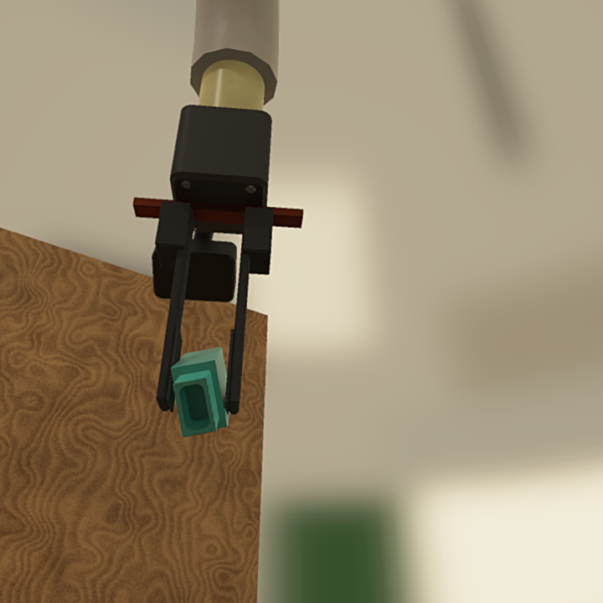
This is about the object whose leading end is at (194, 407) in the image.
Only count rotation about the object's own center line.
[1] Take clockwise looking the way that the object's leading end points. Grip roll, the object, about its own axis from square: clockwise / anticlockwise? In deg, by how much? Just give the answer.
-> Clockwise, 14°
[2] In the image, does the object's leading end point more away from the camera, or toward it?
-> Toward
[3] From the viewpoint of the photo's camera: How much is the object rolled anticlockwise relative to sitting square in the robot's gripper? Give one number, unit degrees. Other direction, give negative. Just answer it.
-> +14
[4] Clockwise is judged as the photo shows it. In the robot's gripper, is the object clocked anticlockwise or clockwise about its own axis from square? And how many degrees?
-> Anticlockwise, 14°
